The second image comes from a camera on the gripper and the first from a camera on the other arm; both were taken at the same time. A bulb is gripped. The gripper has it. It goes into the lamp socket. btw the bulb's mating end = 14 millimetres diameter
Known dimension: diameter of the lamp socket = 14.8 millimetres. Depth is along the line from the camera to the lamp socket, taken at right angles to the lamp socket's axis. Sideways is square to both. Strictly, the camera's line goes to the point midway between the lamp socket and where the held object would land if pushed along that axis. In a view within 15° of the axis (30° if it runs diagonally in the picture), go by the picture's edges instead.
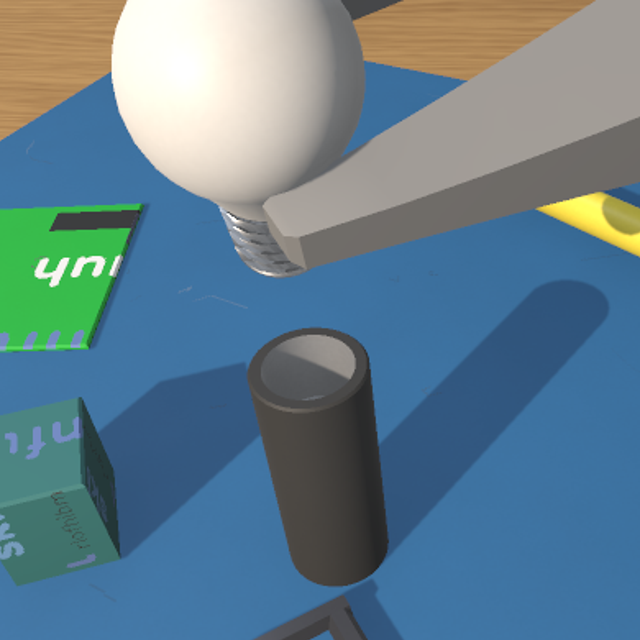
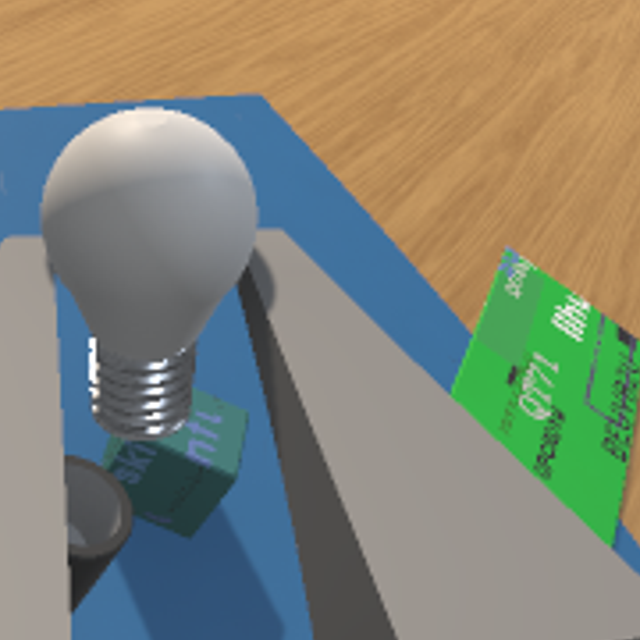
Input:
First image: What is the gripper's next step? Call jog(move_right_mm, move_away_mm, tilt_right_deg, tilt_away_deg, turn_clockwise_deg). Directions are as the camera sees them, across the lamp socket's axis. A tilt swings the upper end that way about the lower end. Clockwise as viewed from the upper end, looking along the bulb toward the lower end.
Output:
jog(0.2, -0.7, 3, 21, 0)

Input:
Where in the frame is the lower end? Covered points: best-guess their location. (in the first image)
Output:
x=284, y=236

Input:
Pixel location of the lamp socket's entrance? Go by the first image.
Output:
x=308, y=366

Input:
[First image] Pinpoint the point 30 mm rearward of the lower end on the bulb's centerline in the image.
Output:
x=241, y=79

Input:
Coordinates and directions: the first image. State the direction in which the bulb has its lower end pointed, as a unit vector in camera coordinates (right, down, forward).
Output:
[0.04, 0.39, 0.92]

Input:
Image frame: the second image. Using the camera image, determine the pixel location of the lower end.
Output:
x=140, y=410

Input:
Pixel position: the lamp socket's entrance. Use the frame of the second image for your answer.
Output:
x=76, y=504

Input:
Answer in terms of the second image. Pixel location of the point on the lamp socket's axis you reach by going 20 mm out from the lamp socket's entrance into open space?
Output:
x=125, y=425

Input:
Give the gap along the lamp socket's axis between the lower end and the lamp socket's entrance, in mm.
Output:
24 mm

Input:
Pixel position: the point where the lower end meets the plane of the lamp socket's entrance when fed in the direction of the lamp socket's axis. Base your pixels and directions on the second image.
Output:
x=80, y=505

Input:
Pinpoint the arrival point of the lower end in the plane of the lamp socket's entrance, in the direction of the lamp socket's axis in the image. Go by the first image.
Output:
x=306, y=363

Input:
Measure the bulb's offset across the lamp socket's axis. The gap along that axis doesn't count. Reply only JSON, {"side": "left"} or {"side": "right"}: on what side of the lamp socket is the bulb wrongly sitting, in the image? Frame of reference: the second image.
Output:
{"side": "right"}

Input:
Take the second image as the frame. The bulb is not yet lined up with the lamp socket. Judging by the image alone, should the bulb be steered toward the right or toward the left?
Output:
Toward the left
